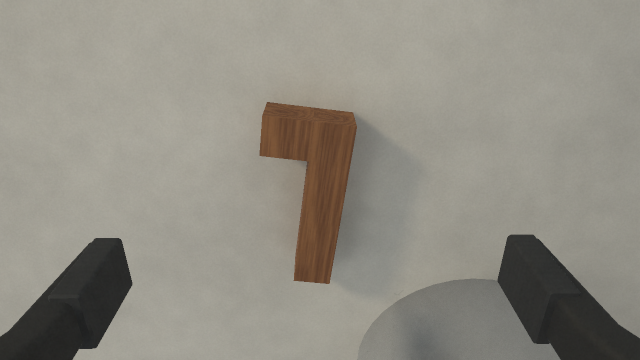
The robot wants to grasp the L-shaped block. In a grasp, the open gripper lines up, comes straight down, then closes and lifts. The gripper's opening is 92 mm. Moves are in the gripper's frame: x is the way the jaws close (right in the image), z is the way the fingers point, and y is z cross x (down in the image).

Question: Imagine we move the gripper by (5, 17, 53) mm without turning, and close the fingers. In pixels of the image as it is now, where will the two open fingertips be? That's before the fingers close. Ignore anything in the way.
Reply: (204, 210) and (449, 208)

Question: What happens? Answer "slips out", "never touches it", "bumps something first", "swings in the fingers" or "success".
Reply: never touches it

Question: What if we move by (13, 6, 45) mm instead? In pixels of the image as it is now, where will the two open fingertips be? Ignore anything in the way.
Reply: (218, 196) and (483, 194)

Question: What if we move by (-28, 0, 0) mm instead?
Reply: (13, 262) and (388, 259)

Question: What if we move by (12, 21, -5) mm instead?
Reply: (184, 340) and (539, 336)

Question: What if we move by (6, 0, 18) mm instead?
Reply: (173, 221) and (496, 219)

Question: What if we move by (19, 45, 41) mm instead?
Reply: (245, 289) and (487, 287)
